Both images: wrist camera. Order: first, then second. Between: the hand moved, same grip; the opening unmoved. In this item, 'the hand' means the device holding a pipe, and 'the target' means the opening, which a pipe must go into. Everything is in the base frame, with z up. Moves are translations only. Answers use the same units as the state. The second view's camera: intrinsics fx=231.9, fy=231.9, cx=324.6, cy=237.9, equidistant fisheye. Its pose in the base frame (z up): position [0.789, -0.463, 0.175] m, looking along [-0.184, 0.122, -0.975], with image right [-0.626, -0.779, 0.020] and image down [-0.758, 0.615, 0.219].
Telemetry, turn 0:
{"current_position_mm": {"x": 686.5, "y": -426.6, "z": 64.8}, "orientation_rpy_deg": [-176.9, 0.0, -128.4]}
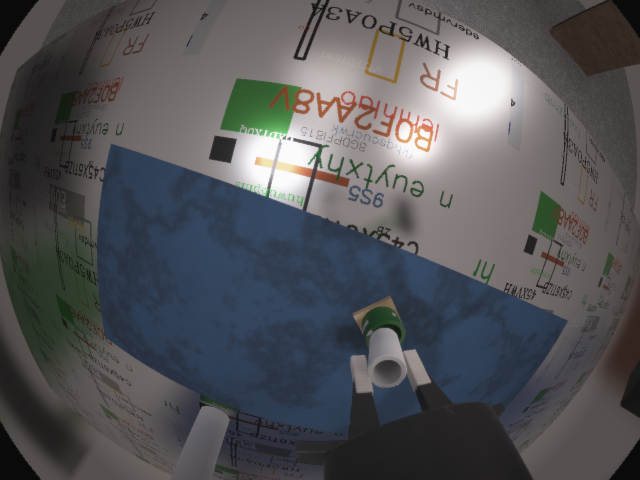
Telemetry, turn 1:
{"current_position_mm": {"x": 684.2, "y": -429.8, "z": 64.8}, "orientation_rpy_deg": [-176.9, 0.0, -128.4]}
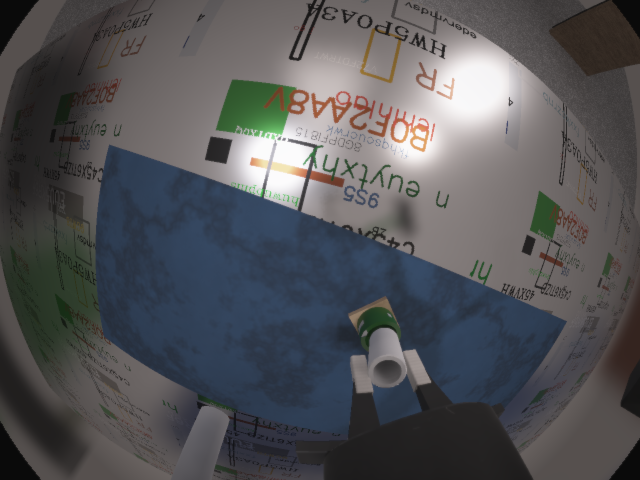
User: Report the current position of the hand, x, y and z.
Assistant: {"x": 684.2, "y": -429.8, "z": 64.8}

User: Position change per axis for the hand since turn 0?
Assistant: {"x": -2.3, "y": -3.2, "z": 0.0}

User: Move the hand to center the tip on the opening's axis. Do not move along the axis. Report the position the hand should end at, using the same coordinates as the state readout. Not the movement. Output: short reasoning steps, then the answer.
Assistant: Now at {"x": 684.2, "y": -429.8, "z": 64.8}
Move by {"x": -3.6, "y": 2.0, "z": 0.0}
x: 684.2 - 3.6 = 680.6
y: -429.8 + 2.0 = -427.8
z: 64.8 + 0.0 = 64.8
Final answer: {"x": 680.6, "y": -427.8, "z": 64.8}

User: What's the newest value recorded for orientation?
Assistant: [-176.9, 0.0, -128.4]

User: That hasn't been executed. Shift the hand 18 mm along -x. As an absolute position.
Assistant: {"x": 666.2, "y": -429.8, "z": 64.8}
